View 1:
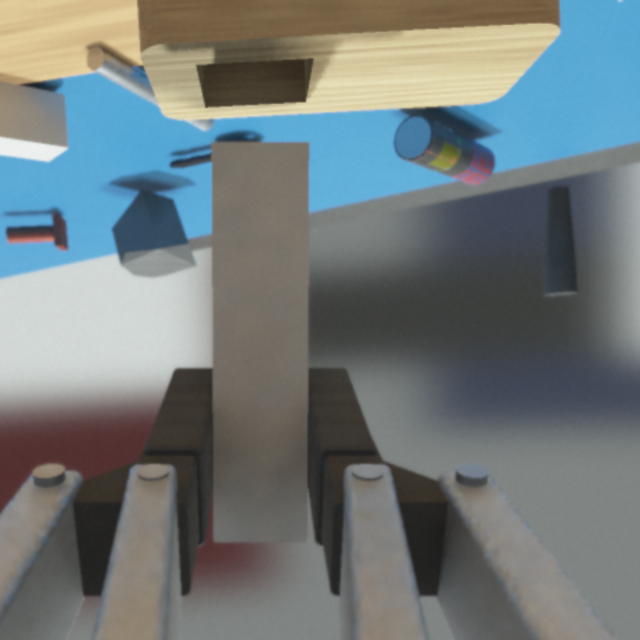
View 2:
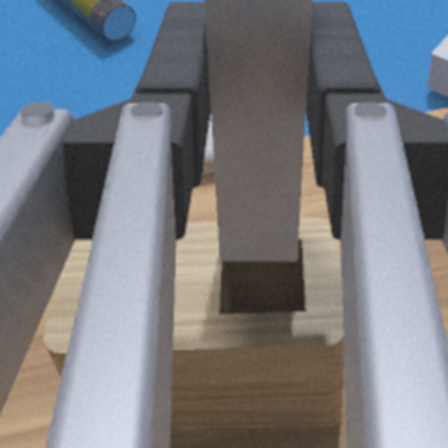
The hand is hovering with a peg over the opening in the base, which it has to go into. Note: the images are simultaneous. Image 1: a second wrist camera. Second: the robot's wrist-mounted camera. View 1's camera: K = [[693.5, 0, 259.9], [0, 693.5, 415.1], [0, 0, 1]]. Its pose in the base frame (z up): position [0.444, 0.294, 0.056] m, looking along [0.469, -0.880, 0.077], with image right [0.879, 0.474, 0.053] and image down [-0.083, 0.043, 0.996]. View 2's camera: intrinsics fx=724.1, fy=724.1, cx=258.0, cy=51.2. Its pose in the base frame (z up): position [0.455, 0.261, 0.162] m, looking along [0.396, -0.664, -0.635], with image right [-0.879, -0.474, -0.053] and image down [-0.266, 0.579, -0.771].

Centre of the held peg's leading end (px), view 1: (260, 156)
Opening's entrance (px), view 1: (255, 84)
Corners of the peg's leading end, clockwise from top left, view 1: (211, 141), (309, 141), (303, 168), (217, 168)
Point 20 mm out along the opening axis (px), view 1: (260, 189)
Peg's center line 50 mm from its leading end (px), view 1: (260, 401)
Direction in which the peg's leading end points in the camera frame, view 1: [0.00, -1.00, -0.08]
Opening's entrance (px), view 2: (262, 275)
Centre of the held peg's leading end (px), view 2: (258, 228)
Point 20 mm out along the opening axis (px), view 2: (258, 226)
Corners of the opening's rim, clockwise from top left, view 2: (222, 241), (302, 238), (306, 311), (219, 314)
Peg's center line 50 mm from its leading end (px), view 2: (258, 77)
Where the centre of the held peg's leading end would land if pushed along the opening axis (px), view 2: (260, 257)
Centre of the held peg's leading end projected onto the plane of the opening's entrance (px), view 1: (257, 95)
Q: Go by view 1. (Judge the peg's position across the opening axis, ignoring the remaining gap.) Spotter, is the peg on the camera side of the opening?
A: No
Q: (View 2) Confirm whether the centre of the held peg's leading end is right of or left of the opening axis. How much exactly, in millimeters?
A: 0 mm
